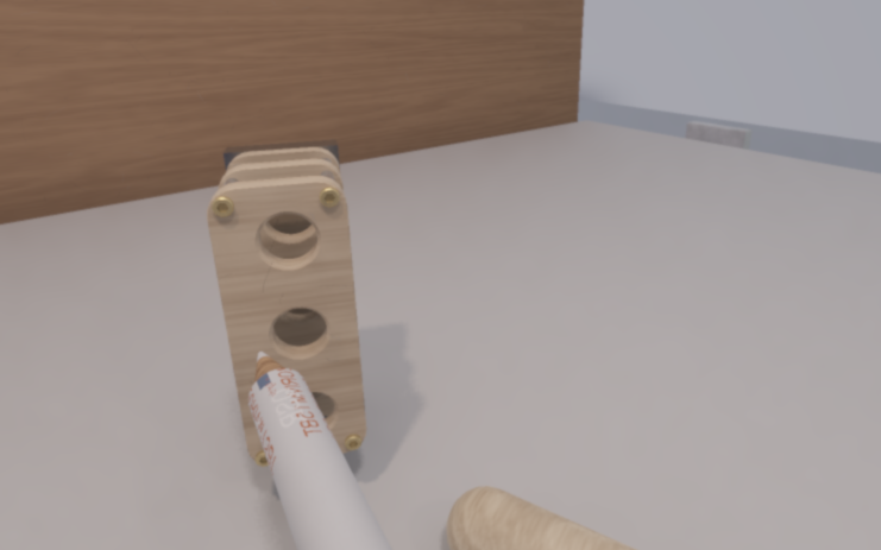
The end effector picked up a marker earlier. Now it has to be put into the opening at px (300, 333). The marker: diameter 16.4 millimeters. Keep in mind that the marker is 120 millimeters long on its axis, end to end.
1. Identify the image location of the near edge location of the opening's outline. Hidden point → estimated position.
[302, 309]
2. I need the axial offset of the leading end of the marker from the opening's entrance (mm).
11
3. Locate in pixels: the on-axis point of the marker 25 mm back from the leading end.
[278, 396]
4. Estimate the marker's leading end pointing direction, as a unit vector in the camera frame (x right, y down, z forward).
[-0.48, -0.28, 0.83]
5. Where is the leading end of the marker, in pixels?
[260, 353]
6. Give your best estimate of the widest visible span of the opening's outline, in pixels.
55
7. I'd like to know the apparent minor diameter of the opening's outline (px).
46
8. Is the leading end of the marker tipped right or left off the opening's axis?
left
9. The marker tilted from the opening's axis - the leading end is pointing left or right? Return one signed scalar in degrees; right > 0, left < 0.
-15
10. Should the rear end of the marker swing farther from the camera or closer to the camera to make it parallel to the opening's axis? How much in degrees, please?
3 degrees farther
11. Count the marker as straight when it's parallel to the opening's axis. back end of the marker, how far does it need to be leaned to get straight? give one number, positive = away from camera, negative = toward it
+3°
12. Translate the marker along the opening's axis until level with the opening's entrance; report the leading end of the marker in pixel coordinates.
[263, 336]
